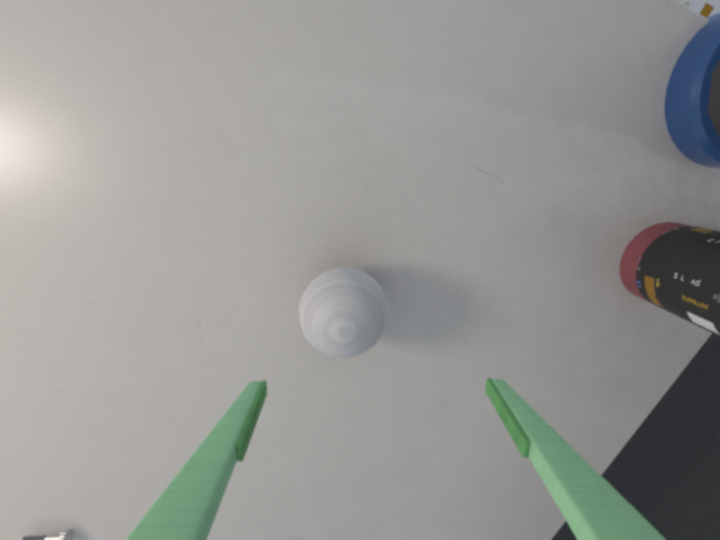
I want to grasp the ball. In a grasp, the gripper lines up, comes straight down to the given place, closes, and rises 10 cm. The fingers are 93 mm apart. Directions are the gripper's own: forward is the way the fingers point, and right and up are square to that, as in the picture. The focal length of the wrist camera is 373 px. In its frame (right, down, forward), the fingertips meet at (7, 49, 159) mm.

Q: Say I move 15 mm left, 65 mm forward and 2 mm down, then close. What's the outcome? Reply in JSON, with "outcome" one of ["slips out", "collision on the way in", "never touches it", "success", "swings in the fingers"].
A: {"outcome": "success"}

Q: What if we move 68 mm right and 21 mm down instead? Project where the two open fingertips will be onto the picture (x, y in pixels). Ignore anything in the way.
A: (423, 426) and (630, 424)

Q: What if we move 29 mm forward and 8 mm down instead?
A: (280, 366) and (464, 364)

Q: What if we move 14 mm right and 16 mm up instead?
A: (297, 352) and (521, 350)

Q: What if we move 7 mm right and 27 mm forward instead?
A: (292, 354) and (480, 352)
